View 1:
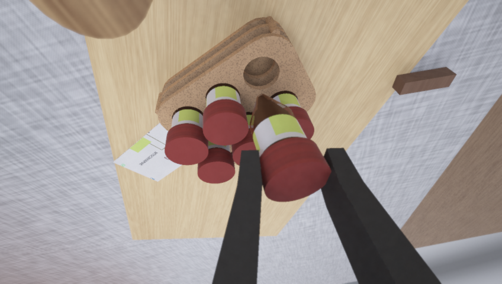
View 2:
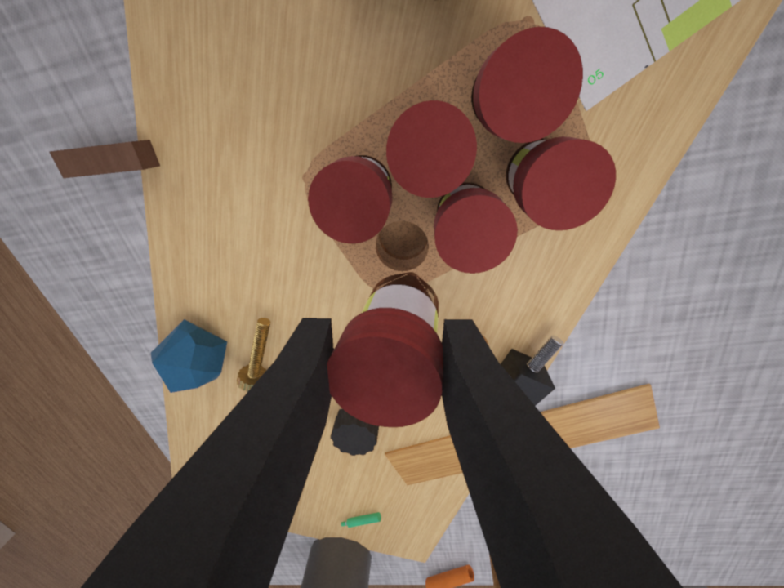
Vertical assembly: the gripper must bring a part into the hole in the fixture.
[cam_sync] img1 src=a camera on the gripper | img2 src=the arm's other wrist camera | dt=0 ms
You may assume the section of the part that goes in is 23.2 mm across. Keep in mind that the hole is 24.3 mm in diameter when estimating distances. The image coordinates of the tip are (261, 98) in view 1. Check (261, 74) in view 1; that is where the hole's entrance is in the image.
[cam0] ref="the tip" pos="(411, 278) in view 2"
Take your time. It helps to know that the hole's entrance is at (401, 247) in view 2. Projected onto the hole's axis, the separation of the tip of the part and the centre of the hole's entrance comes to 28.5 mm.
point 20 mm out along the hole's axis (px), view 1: (267, 91)
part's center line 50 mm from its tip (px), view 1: (290, 167)
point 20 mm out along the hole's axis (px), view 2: (399, 264)
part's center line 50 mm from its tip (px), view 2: (388, 362)
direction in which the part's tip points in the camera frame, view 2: [0.16, -0.47, 0.87]
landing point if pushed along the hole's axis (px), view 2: (412, 251)
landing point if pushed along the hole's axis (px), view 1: (253, 71)

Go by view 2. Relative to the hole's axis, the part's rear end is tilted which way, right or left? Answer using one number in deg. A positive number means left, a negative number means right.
5

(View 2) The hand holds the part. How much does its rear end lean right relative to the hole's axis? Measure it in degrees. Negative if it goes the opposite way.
-5

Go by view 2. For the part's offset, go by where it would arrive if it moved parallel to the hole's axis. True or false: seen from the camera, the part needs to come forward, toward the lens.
True
